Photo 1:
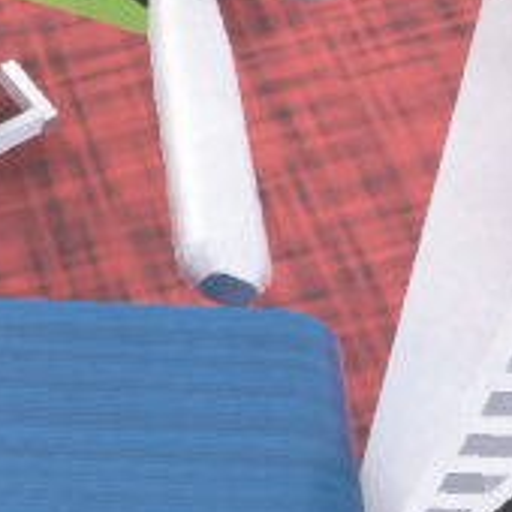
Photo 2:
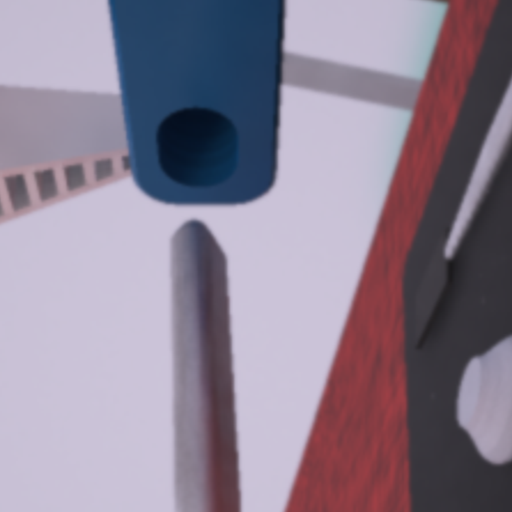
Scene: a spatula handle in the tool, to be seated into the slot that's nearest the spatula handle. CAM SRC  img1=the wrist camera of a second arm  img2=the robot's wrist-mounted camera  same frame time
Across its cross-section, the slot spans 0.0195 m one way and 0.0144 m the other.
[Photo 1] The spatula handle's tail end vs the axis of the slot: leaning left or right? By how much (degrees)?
left, 3°

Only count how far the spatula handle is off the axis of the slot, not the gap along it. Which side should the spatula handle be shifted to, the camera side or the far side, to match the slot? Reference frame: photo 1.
The camera side, 1.2 mm.

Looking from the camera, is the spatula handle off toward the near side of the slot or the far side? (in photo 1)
Far side

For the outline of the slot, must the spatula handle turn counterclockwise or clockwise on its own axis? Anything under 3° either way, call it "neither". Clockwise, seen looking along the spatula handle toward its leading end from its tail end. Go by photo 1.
clockwise

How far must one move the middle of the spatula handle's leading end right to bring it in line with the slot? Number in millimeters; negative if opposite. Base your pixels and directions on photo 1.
-4.9

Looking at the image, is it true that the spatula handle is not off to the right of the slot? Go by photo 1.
No

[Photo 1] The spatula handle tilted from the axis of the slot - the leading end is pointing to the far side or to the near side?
near side

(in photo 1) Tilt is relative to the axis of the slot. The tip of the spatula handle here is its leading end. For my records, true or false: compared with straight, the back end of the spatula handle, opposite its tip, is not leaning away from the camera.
False

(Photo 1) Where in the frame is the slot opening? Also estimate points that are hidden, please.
x=192, y=379

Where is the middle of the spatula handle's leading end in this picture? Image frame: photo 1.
x=228, y=290

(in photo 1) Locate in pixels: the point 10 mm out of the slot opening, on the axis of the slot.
x=189, y=317

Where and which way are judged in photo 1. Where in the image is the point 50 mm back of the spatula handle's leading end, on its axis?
x=192, y=59

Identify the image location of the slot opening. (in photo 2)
x=197, y=149

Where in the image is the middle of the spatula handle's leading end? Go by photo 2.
x=198, y=233

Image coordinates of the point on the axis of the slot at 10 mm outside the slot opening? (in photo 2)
x=196, y=192

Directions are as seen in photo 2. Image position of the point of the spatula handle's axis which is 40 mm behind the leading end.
x=205, y=435

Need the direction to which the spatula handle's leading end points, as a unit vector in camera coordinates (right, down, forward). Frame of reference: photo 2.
[-0.05, -0.83, 0.55]

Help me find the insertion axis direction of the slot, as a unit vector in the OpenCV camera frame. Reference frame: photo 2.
[0.00, -0.85, 0.52]

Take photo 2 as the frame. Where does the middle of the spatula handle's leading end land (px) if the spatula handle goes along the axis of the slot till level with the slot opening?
x=199, y=169

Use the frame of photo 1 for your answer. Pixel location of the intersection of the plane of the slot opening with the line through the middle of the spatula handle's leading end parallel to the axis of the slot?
x=236, y=382
